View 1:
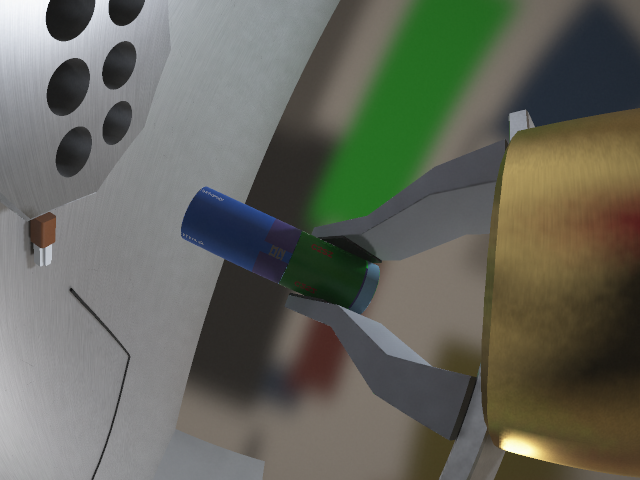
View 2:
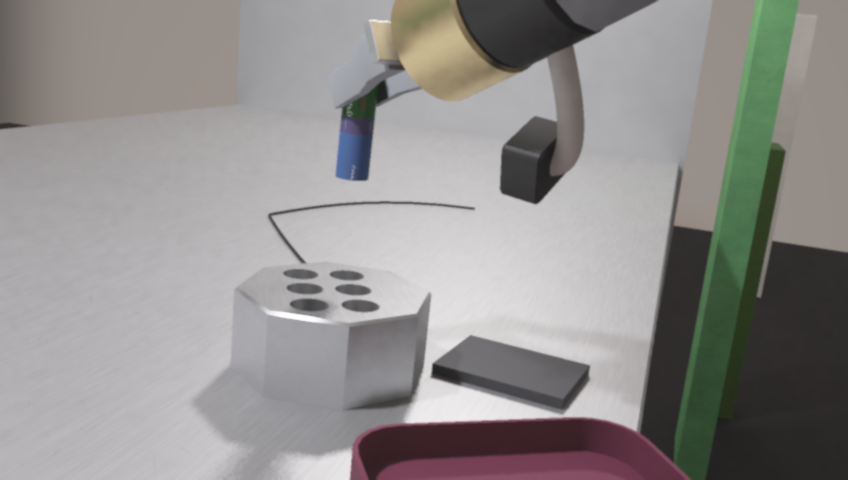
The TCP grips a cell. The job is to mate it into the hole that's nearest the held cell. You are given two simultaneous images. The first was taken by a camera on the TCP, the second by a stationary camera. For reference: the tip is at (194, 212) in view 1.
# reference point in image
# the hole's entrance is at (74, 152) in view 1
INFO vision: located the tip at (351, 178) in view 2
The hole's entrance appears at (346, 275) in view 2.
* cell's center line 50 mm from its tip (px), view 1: (318, 269)
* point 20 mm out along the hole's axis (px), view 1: (105, 166)
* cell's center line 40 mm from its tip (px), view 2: (358, 114)
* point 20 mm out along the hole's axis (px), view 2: (349, 245)
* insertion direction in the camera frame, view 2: [-0.10, 0.97, 0.24]
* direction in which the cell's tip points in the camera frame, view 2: [-0.12, 0.97, 0.21]
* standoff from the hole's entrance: 62.7 mm
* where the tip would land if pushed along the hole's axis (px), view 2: (344, 273)
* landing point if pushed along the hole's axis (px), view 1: (77, 159)

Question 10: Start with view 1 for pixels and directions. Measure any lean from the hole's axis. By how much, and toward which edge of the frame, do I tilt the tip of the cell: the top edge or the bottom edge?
2° toward the bottom edge

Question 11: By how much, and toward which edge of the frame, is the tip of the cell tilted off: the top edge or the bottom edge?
2° toward the top edge

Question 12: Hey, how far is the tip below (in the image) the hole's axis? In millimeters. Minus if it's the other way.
2.2

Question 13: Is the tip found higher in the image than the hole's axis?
no

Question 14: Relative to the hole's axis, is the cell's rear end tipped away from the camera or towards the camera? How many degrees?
0°

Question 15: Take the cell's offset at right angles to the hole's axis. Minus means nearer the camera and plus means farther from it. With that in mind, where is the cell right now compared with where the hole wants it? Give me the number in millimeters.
+3.9 mm
